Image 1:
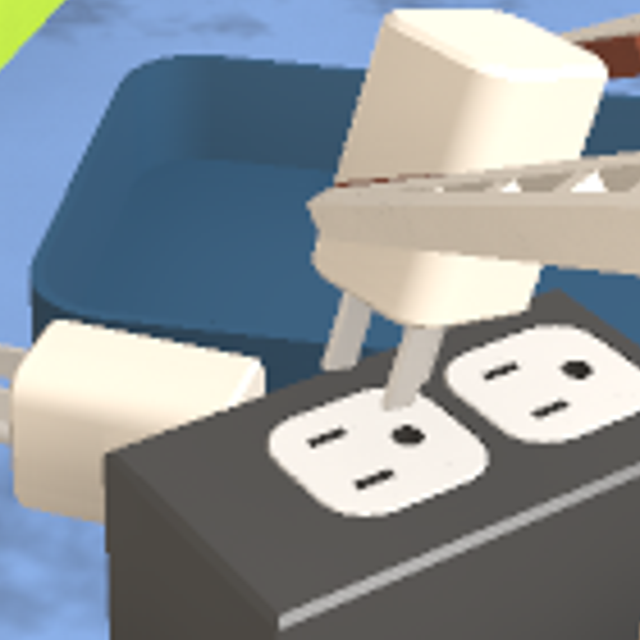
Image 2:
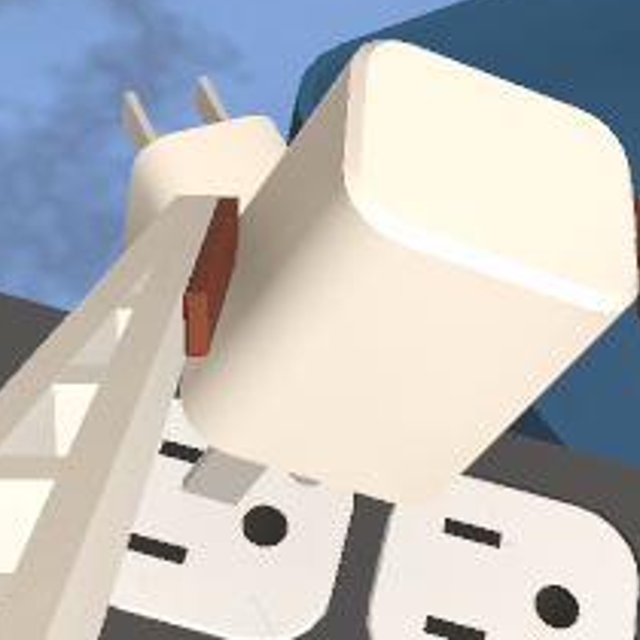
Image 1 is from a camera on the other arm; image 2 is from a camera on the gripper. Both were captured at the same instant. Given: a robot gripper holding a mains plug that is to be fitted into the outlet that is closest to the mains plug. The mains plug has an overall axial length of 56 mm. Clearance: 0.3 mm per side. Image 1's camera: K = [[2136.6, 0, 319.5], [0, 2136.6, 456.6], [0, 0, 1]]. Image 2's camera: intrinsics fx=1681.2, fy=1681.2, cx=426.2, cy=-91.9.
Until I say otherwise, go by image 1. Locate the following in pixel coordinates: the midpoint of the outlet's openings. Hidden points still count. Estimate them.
(377, 447)
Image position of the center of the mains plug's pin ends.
(388, 383)
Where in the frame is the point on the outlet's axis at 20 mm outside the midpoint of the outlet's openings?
(383, 340)
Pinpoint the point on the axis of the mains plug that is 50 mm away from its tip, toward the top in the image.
(487, 77)
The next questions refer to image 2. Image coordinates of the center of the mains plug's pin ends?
(256, 454)
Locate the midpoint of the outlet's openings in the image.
(215, 512)
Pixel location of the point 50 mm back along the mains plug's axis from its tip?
(470, 200)
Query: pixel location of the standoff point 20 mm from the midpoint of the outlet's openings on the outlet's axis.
(236, 408)
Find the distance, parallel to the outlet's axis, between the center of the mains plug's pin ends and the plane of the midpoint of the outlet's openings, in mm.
10 mm
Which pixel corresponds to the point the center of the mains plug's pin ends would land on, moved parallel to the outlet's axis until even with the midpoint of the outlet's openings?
(245, 504)
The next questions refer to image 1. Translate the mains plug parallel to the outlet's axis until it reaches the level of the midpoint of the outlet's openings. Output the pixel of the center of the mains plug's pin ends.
(385, 435)
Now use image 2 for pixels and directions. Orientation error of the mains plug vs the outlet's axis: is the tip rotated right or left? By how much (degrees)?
left, 17.1 deg
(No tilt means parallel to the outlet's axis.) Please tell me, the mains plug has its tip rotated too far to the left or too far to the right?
Too far to the left.
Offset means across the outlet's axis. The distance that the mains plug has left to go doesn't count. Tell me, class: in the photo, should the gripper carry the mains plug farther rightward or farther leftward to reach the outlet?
It should carry it farther leftward.
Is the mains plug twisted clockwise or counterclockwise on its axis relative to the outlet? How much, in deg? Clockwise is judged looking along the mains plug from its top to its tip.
counterclockwise, 10.2 deg
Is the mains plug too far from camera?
Yes
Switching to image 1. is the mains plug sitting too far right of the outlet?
yes
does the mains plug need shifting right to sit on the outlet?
no
